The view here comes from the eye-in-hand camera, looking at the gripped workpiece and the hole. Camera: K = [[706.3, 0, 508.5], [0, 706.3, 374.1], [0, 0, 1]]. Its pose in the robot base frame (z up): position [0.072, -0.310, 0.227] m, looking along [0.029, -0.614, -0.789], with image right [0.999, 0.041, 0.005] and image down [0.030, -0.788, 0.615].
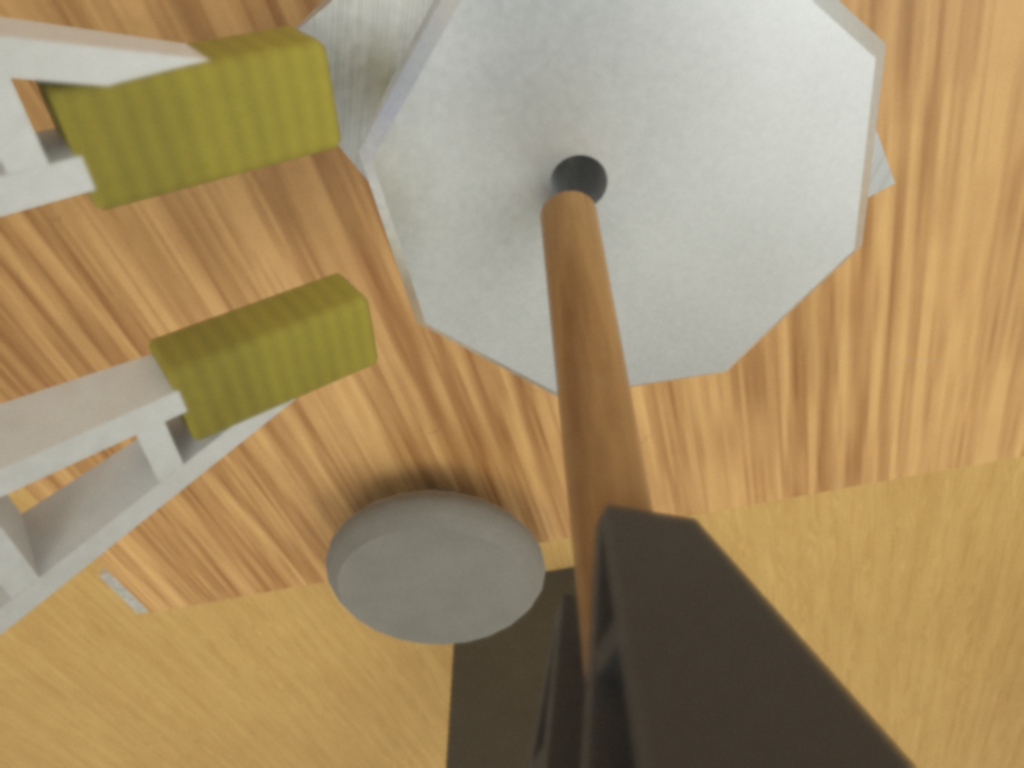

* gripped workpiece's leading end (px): [568, 215]
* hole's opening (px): [578, 183]
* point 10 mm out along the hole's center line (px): [585, 218]
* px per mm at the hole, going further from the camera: 7.6
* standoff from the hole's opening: 4.4 mm
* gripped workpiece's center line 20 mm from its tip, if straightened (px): [582, 303]
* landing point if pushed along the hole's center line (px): [565, 199]
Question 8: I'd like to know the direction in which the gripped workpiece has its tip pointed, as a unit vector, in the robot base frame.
[-0.03, 0.18, -0.98]
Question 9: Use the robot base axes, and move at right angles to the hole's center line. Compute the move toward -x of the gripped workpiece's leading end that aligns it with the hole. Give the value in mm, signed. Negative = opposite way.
-1.4
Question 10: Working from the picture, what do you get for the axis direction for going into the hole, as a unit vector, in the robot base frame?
[0.00, 0.00, -1.00]
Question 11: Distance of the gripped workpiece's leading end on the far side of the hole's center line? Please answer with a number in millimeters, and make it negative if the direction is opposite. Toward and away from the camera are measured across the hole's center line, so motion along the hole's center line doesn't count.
1.8
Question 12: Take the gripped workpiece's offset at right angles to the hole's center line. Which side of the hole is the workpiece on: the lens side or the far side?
the far side
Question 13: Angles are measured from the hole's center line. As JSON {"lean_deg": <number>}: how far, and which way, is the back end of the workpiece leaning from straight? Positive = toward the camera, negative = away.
{"lean_deg": -10.4}
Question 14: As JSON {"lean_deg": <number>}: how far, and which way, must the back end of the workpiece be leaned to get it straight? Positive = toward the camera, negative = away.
{"lean_deg": 10.4}
